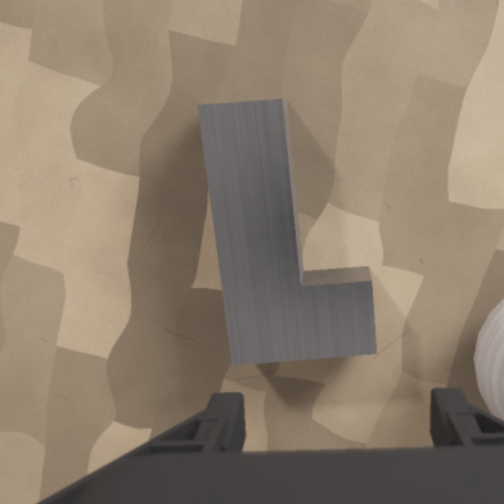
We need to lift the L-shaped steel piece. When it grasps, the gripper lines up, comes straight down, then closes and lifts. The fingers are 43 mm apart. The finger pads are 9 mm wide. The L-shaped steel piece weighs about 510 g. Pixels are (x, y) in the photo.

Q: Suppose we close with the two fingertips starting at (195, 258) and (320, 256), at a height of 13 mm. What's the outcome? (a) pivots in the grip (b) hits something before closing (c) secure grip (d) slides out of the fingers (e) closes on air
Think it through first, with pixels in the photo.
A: Way in: clear.
The fingers overlap it by 8 mm from their tips.
Width at the pads: 27 mm
Once gripped, the pads press on it head-on.
Weight: about 510 g
Center of mass: (277, 250), 5 mm horizontally from the middle of where it's gripped
The pads can hold that.
Answer: c
